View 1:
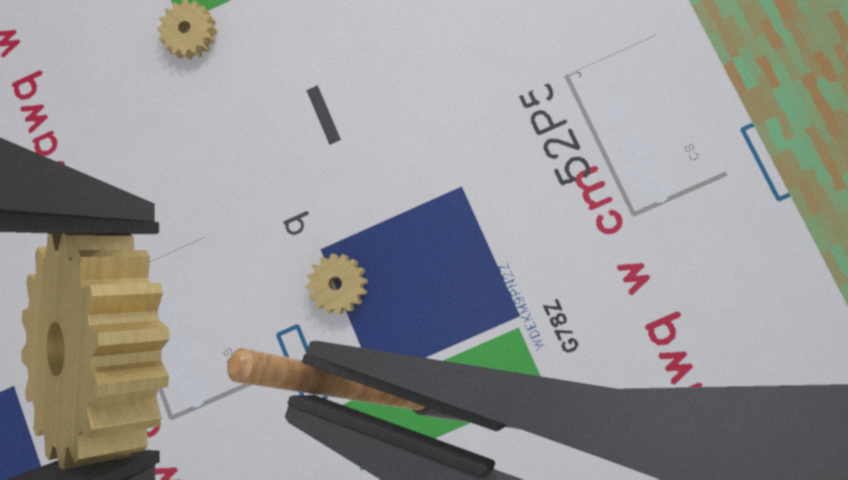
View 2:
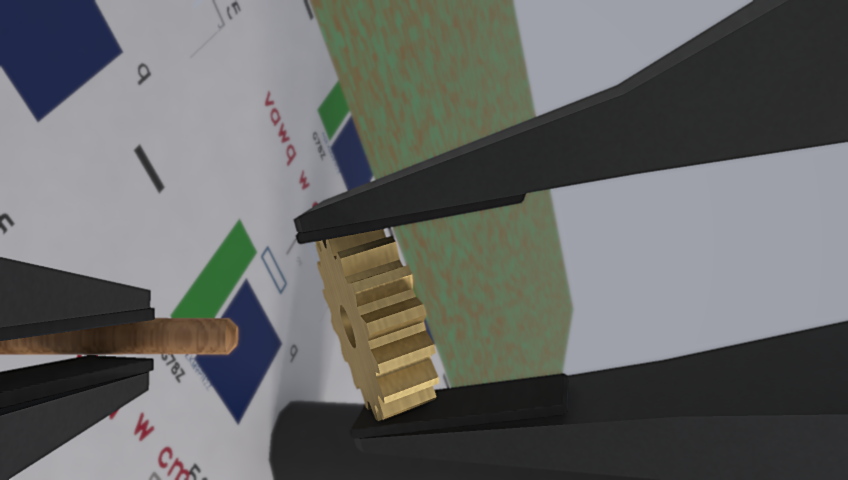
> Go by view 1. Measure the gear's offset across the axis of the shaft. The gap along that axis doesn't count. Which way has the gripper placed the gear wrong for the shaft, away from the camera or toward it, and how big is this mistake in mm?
Away from the camera, 6.0 mm.

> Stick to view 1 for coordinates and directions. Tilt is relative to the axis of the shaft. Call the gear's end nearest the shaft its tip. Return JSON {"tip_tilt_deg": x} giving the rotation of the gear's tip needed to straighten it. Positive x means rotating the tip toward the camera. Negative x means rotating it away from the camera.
{"tip_tilt_deg": -15}

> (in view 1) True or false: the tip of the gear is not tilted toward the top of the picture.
False

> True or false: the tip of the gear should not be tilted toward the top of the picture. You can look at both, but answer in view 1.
True
